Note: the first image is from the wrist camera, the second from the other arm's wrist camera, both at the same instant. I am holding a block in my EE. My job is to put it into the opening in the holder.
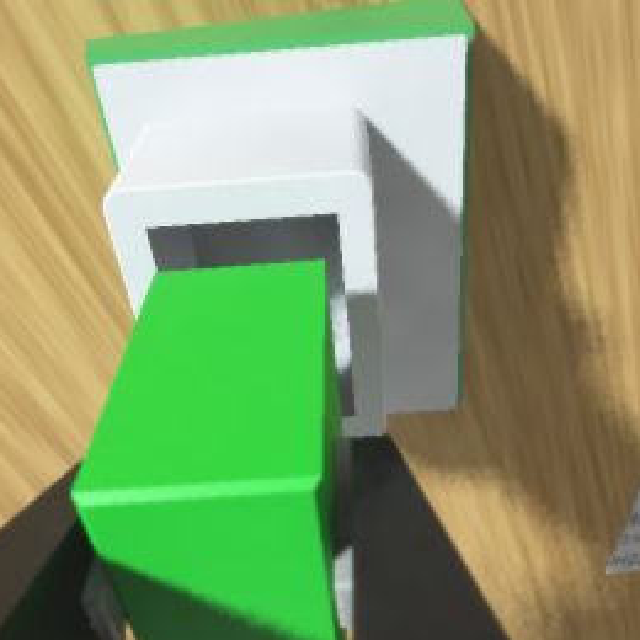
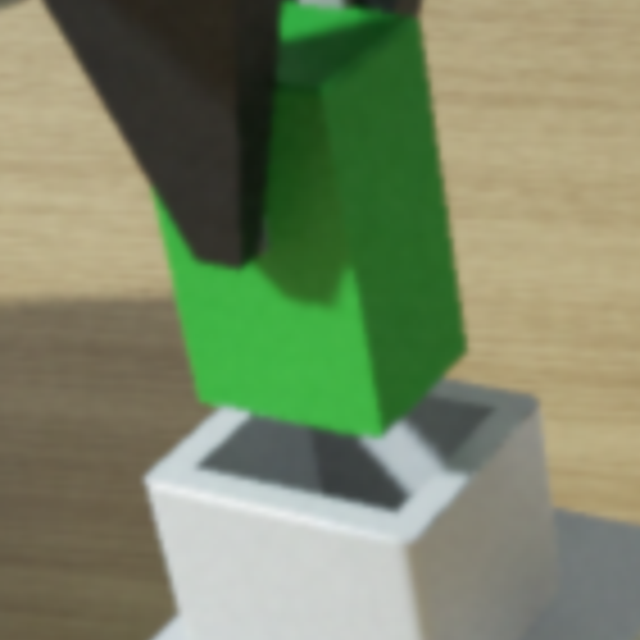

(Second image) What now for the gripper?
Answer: It's lined up and straight, so push it straight in.
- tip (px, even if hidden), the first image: (258, 361)
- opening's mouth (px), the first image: (260, 331)
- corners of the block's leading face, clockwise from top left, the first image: (163, 275), (319, 263), (338, 433), (206, 443)
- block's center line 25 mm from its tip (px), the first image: (245, 458)
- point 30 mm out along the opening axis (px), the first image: (247, 438)
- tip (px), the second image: (336, 381)
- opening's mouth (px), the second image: (345, 437)
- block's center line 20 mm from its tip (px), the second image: (312, 254)
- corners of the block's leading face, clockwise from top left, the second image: (210, 404), (295, 328), (461, 358), (381, 440)
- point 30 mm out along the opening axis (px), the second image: (310, 250)
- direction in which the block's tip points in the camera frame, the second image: [0.10, 0.79, 0.60]
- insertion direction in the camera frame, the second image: [0.10, 0.79, 0.60]
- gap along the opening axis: 9.3 mm
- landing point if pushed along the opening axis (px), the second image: (346, 437)
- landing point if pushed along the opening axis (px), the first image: (262, 332)
